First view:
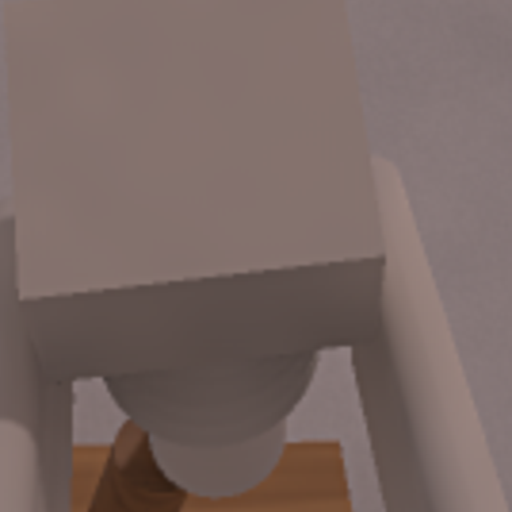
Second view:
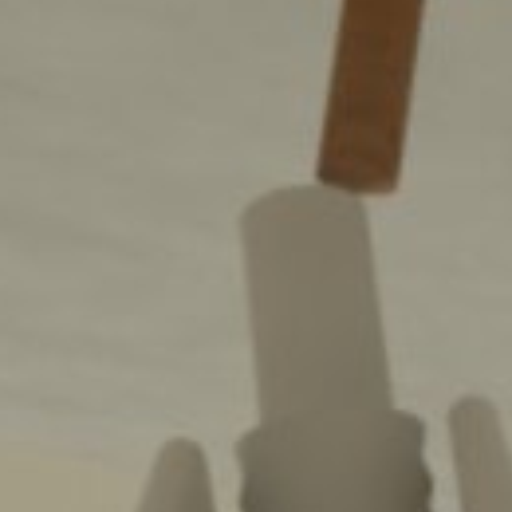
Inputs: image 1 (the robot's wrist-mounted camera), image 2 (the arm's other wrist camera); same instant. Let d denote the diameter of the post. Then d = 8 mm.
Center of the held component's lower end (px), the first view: [218, 429]
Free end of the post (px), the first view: [158, 451]
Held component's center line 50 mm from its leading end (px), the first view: [194, 190]
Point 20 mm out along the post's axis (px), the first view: [208, 330]
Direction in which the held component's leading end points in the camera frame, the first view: [-0.02, 0.51, 0.86]
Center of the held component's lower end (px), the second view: [302, 214]
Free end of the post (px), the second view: [356, 181]
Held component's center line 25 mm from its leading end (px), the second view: [332, 464]
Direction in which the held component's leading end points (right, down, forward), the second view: [-0.12, -0.90, 0.41]
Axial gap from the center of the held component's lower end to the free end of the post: 3.7 mm
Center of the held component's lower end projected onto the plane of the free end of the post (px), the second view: [308, 176]
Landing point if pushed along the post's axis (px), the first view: [208, 450]
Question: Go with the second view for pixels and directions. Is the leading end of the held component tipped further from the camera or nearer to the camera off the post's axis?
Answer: Further
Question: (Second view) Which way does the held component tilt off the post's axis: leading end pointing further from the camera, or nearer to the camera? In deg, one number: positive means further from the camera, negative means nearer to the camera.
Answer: 13
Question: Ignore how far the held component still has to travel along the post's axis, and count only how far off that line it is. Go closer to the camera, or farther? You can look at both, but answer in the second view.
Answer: Closer.
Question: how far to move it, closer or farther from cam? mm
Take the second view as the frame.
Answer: closer, 0.8 mm
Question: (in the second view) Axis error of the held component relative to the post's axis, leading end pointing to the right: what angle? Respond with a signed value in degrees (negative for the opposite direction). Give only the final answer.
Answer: -14
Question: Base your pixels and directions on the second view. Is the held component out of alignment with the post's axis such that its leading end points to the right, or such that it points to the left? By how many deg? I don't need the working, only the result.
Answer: Left, 14°
